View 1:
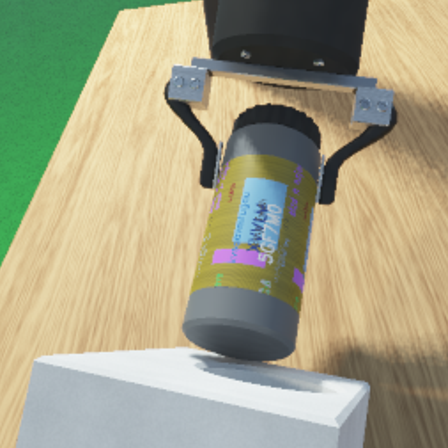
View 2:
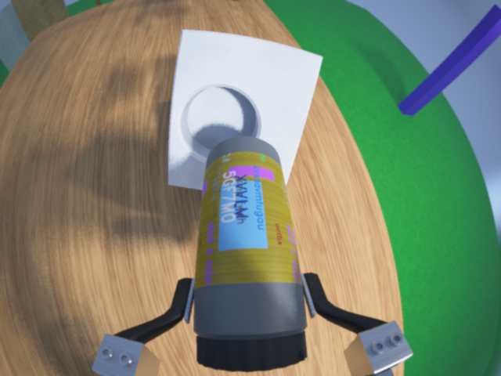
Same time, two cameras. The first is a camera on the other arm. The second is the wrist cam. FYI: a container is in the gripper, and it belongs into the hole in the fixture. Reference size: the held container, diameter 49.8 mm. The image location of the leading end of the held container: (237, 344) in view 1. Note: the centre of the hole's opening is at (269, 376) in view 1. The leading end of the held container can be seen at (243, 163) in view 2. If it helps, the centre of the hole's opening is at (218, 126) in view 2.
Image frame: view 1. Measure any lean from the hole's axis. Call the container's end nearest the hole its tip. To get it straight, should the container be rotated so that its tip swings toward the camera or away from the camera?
Away from the camera
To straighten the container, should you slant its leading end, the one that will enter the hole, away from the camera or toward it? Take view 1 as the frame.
away
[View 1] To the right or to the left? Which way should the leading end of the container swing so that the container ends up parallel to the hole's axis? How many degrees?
right, 1.1°
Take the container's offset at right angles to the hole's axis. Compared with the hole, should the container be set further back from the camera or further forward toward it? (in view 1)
Further forward
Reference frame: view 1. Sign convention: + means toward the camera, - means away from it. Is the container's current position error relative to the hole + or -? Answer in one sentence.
The error is -.
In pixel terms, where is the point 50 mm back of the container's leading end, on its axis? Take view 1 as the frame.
(256, 242)
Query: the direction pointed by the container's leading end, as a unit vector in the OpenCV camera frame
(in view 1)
[-0.17, 0.86, -0.48]
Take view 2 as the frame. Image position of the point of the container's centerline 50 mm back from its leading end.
(245, 231)
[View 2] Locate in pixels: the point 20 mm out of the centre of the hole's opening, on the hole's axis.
(214, 134)
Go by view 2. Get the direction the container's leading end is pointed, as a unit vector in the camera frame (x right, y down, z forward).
[-0.05, -0.78, 0.62]
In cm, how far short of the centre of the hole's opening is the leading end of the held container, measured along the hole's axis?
0.82 cm
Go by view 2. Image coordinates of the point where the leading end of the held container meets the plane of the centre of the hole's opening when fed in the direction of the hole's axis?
(243, 159)
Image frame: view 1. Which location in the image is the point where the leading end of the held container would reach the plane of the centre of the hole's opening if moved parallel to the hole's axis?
(234, 363)
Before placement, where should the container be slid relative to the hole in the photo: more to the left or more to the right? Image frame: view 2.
It should be slid more to the left.
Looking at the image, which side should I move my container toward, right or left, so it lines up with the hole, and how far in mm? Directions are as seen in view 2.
Left, 20.1 mm
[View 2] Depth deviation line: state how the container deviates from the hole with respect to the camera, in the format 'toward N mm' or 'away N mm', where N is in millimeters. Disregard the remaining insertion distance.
away 21.5 mm
